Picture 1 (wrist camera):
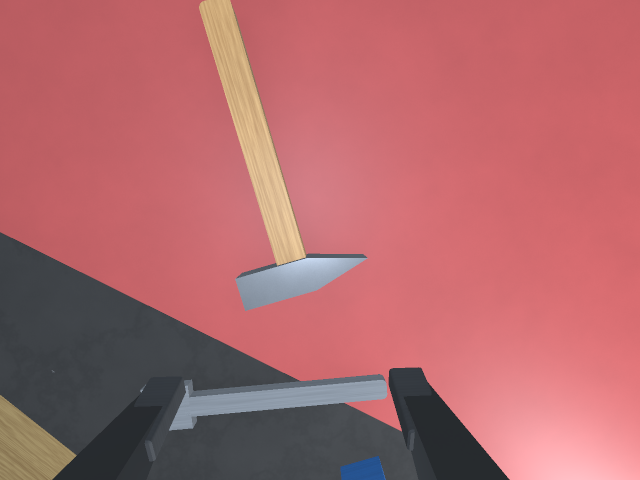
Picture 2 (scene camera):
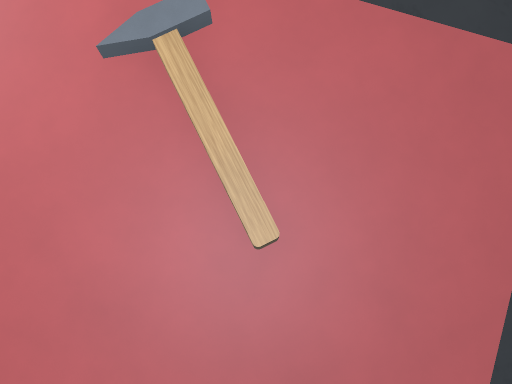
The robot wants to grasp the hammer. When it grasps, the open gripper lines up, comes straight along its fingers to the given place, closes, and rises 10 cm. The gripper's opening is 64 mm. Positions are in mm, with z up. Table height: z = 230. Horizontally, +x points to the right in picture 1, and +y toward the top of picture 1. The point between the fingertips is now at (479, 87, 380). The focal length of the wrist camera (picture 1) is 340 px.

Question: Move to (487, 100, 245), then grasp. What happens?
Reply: A finger hits the hammer on the way in.
